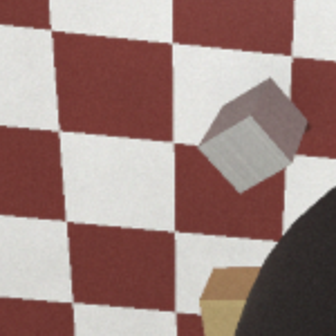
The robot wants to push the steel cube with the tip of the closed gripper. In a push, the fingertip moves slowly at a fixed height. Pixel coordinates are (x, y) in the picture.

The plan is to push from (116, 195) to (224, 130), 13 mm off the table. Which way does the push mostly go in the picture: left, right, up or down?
right

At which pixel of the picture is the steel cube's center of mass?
(255, 133)

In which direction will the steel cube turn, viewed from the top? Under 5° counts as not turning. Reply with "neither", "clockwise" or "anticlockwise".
clockwise
